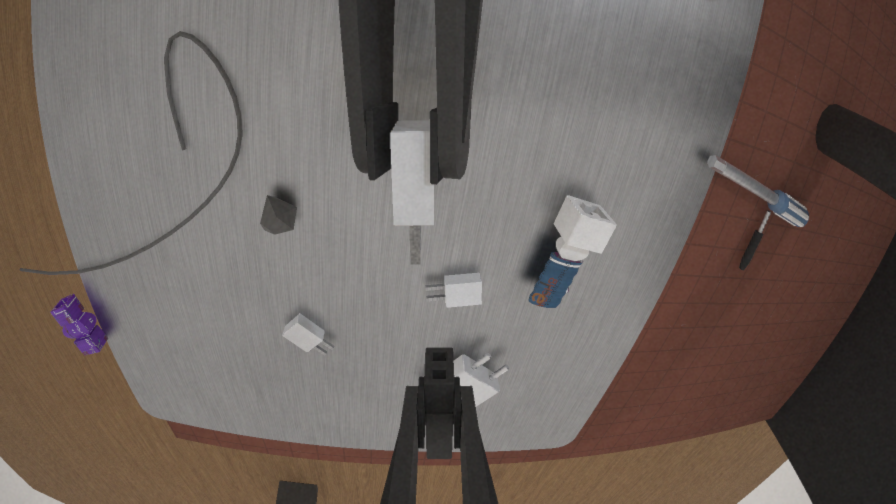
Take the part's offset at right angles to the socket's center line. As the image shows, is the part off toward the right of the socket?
No
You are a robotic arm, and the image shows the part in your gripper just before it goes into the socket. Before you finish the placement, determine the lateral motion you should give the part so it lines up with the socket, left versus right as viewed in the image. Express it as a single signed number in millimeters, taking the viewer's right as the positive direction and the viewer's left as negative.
+5.8 mm
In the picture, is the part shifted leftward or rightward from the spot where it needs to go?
It's shifted leftward.
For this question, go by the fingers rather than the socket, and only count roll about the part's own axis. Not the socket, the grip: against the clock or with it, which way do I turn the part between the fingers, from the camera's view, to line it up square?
with
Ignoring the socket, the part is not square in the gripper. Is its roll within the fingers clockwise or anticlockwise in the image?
Anticlockwise
